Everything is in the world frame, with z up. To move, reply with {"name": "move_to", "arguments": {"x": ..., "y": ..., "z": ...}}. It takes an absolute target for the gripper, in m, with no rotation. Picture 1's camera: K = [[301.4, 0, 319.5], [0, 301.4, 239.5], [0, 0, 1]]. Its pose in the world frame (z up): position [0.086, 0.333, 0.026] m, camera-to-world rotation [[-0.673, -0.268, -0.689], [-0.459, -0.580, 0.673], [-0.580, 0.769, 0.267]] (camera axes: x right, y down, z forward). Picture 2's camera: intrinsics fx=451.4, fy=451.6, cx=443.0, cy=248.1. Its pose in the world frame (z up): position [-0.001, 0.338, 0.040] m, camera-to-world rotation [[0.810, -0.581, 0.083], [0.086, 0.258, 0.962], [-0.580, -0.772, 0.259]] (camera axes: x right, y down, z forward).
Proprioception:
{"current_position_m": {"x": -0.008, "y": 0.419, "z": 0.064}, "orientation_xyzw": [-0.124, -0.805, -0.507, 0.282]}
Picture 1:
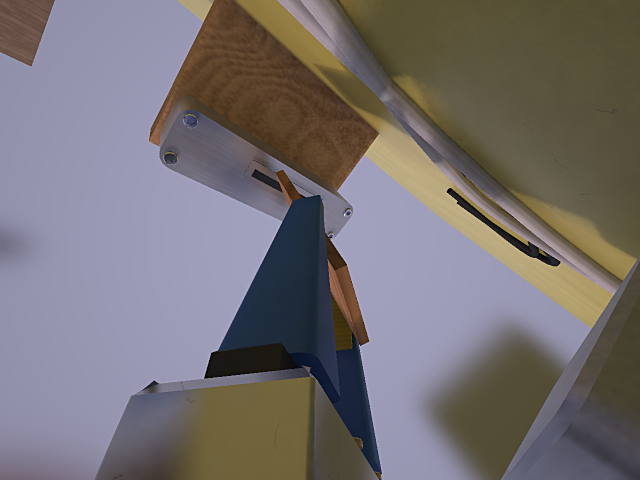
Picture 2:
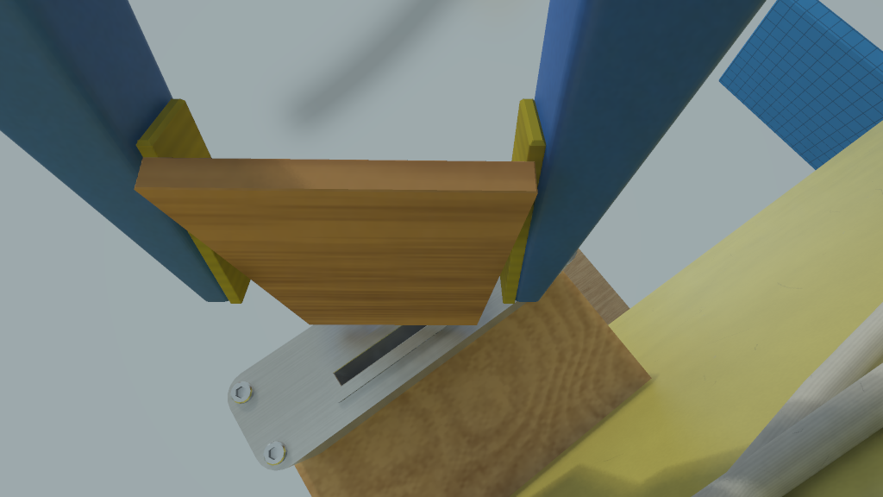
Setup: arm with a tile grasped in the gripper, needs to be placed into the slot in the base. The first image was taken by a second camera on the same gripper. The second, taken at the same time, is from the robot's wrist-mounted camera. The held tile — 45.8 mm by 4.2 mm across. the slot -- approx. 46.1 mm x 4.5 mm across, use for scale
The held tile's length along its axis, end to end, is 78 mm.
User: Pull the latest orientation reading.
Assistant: [-0.124, -0.805, -0.507, 0.282]
